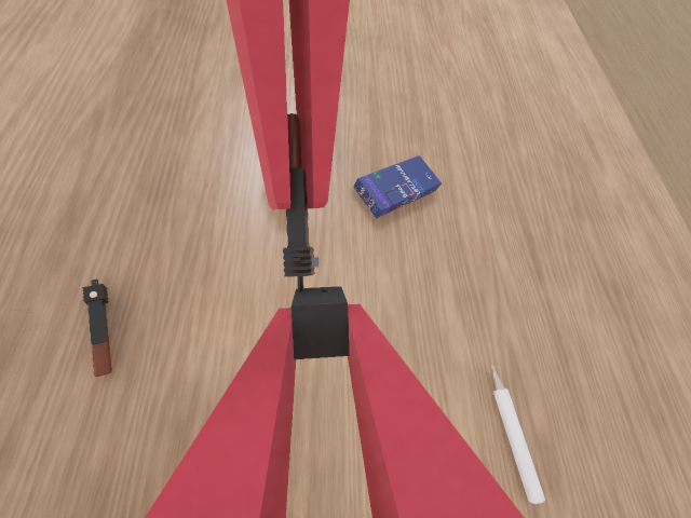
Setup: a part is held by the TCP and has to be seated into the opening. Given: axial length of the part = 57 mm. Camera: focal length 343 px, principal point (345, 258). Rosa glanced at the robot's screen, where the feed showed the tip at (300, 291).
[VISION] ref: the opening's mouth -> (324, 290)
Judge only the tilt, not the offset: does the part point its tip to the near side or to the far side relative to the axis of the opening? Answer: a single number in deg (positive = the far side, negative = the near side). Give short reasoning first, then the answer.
Tip at (300, 291)
50 mm back along its center line: (294, 140)
If it were straight, that would be at (293, 135)
The difference has a component of 3.7 px to the far side
At about 0.72 px/mm, that's 3.7 / 0.72 = 5.1 mm
Its tail end leans asin(5.1 / 50) = 6° that way, so its tip points to the near side
So: -6
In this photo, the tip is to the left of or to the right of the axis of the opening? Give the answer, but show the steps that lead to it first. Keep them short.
Tip at (300, 291), opening at (324, 290)
Gap along the axis ≈ 0.3 mm
Pushed straight in, it lands at (300, 292)
Its miss has a component of 24.0 px left
Scale that way ≈ 3.0 px/mm
Offset = 24.0 / 3.0 = 8.0 mm
So: left
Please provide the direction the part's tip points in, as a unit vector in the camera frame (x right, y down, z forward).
[0.04, 1.00, 0.02]
